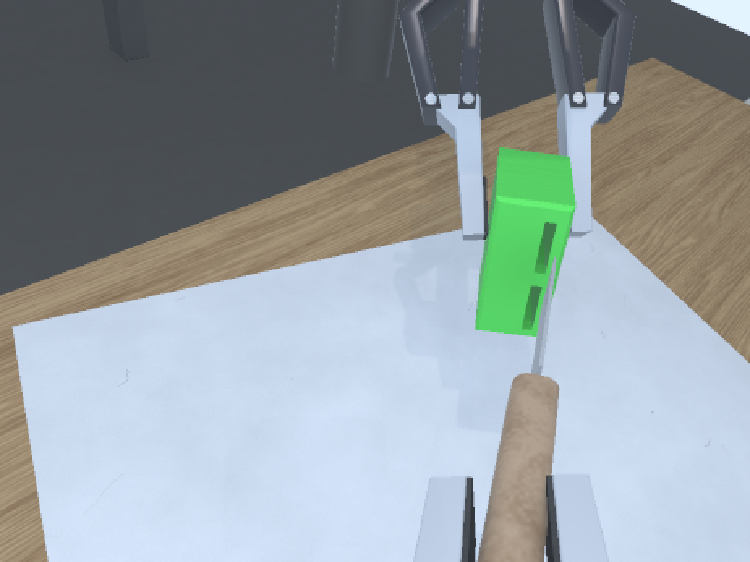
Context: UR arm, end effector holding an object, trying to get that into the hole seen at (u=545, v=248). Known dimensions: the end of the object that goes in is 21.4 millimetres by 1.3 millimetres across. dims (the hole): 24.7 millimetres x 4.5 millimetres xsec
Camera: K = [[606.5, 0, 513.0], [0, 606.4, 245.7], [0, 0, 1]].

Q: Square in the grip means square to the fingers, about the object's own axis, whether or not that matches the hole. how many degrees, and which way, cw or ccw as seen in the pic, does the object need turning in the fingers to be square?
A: 11° ccw
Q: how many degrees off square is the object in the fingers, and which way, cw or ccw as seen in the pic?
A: 11° cw
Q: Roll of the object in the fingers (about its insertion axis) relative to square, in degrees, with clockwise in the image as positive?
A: 11°
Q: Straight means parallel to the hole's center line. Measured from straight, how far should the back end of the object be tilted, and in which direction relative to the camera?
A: 8°, away from the camera
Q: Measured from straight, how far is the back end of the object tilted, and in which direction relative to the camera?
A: 8°, toward the camera
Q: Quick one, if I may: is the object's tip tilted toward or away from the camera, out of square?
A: Away
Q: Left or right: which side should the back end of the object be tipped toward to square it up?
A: Right
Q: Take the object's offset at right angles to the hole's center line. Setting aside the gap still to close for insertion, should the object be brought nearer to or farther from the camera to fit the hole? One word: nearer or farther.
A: nearer
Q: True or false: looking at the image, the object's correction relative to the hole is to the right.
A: False
